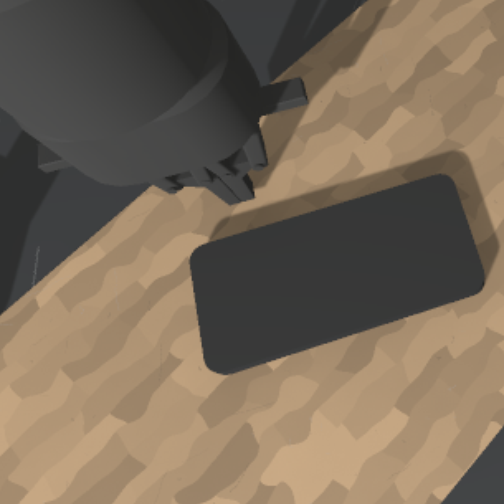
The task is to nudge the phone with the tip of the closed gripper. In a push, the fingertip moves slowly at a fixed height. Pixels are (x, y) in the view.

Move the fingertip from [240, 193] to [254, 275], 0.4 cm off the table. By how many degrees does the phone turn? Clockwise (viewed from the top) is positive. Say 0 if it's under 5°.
-17

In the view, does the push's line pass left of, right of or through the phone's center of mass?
Left of it

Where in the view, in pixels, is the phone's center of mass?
[338, 269]

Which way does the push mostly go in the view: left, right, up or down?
down
